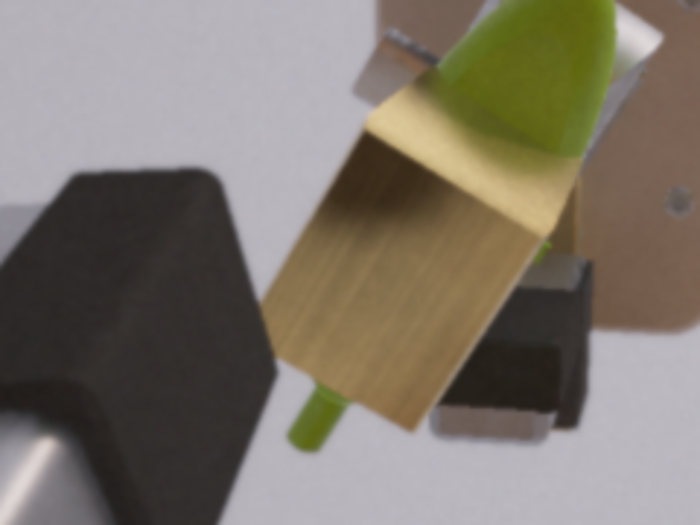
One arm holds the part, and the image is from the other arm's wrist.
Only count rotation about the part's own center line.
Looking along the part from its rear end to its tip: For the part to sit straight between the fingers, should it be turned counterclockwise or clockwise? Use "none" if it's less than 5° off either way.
clockwise
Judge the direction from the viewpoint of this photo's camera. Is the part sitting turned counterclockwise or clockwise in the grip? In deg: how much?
clockwise, 30°
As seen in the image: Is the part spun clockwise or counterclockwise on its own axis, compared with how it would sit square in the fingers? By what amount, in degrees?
clockwise, 30°
